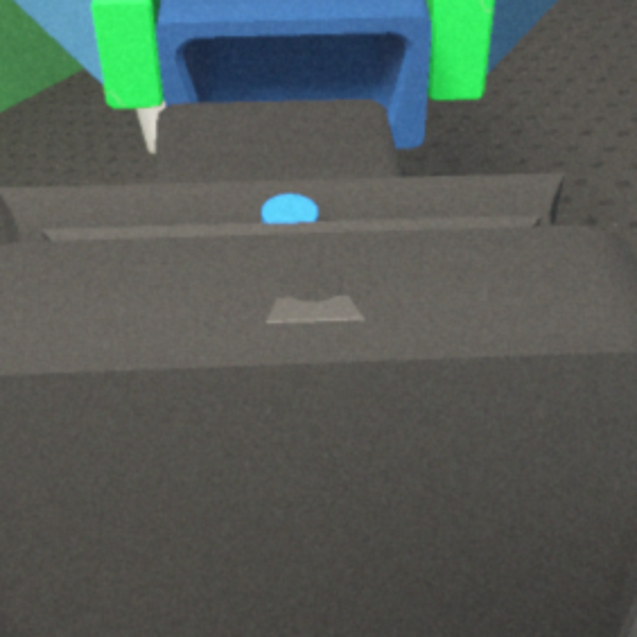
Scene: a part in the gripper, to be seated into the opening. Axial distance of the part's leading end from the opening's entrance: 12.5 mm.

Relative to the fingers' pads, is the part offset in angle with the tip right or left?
left
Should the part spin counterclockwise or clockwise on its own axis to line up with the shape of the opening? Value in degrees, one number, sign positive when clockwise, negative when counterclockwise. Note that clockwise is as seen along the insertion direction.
-2
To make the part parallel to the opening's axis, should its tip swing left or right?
right
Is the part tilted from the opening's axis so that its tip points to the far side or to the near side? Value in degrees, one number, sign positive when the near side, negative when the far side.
-1
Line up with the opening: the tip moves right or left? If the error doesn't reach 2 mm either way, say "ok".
right
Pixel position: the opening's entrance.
[295, 88]
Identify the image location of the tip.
[272, 143]
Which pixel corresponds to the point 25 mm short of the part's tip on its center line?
[283, 274]
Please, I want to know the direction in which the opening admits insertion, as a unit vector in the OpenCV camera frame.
[-0.02, -0.68, 0.73]
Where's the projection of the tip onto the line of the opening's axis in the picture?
[296, 143]
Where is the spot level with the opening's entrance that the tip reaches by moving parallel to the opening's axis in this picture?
[272, 88]
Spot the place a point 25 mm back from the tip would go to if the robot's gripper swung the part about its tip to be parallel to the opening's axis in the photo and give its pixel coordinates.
[271, 278]
